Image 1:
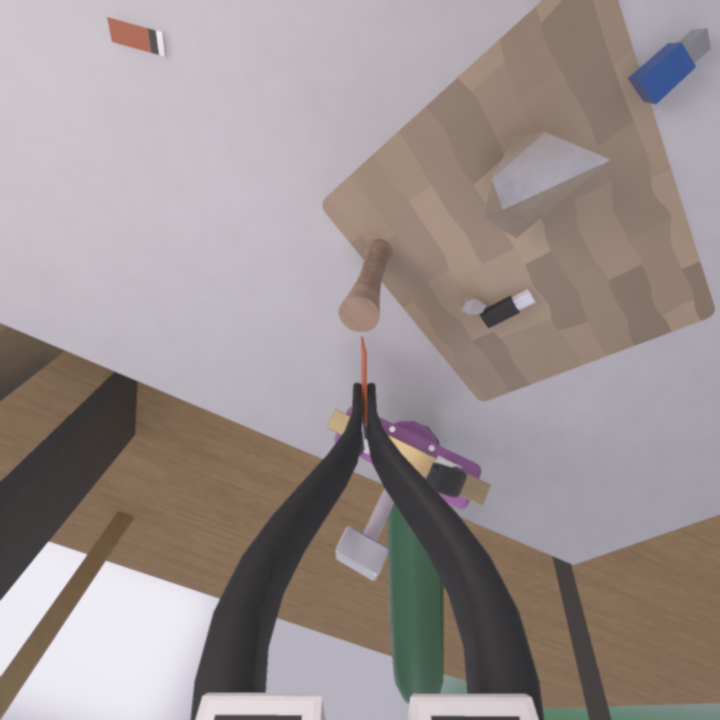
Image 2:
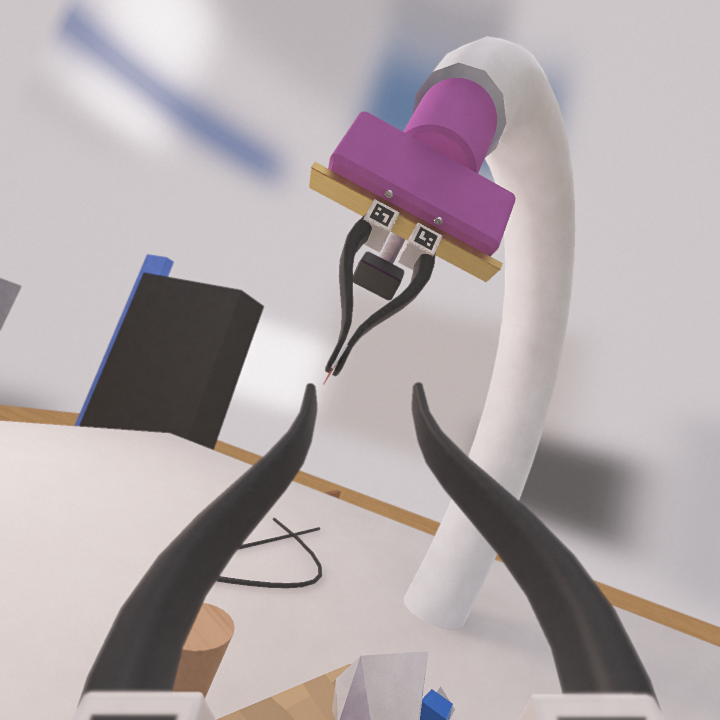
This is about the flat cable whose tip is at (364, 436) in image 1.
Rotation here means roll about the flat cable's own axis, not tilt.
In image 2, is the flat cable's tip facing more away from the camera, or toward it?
Toward

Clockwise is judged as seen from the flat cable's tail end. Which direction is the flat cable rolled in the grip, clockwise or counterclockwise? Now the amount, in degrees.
Counterclockwise, 5°

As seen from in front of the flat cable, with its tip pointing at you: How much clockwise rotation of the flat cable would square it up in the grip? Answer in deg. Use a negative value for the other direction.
-5

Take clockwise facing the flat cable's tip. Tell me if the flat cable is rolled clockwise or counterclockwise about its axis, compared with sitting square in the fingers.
Clockwise

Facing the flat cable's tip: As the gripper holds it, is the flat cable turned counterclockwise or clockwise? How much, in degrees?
Clockwise, 5°
